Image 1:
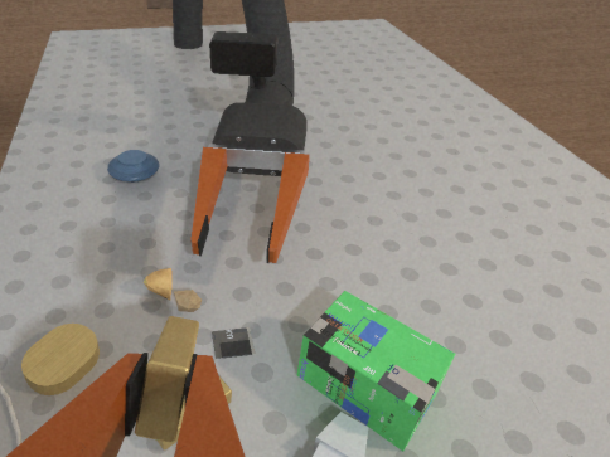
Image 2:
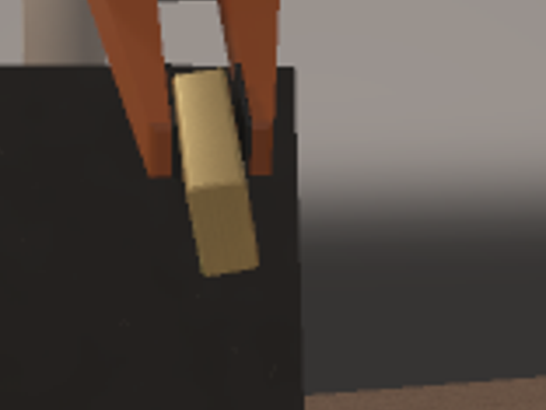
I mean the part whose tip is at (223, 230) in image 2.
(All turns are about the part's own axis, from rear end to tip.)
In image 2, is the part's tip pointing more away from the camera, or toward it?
toward
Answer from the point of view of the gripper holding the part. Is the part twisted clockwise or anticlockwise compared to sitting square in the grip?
clockwise
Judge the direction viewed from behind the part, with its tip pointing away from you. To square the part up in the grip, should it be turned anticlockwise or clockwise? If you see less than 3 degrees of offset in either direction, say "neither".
anticlockwise
